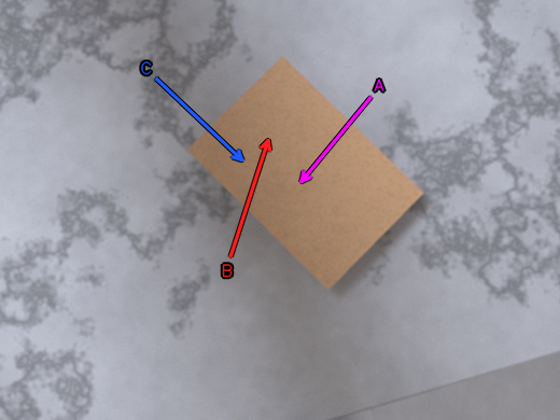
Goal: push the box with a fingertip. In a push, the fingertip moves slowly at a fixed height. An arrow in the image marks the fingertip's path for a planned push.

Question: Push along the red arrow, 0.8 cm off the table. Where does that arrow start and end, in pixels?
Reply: From [230, 256] to [268, 140]

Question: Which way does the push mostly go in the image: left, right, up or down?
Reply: up

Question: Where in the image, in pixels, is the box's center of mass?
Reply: [306, 174]

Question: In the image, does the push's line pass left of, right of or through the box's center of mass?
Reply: Left of it

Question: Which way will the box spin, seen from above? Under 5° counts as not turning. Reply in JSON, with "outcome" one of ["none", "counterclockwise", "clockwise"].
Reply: {"outcome": "clockwise"}
